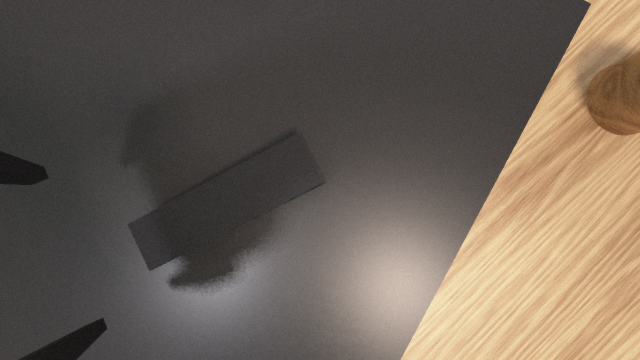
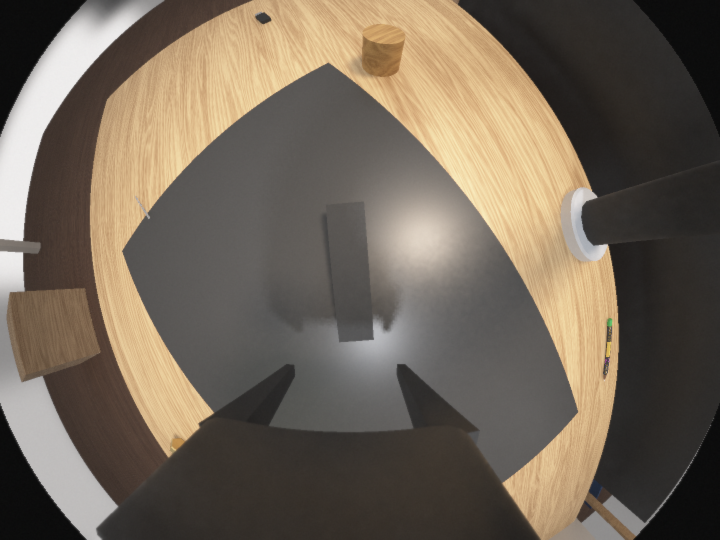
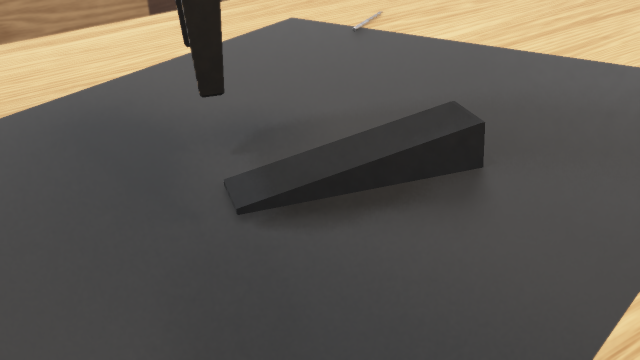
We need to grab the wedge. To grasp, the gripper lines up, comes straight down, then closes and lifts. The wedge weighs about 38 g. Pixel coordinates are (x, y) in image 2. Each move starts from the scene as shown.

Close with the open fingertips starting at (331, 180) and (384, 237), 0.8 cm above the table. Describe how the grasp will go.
A finger catches its edge, and pushes it aside.

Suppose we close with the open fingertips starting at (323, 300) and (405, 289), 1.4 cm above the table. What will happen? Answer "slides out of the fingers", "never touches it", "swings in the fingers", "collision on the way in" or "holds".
never touches it

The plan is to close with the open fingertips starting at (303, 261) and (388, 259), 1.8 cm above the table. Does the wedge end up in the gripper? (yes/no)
no

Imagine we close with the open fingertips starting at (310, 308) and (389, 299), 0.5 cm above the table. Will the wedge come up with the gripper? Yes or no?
Yes

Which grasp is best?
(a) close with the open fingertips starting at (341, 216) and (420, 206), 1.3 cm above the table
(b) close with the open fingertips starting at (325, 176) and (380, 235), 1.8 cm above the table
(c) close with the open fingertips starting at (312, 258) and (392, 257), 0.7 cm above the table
(c)

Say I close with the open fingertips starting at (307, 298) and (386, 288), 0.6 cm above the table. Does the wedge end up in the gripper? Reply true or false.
true

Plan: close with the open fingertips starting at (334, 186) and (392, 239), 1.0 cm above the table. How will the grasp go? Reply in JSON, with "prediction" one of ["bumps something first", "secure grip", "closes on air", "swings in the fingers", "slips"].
{"prediction": "slips"}

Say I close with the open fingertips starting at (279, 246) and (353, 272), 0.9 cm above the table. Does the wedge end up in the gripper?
No.

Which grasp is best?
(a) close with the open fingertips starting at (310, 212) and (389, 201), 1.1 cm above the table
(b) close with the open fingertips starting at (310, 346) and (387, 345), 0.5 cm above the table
(a)
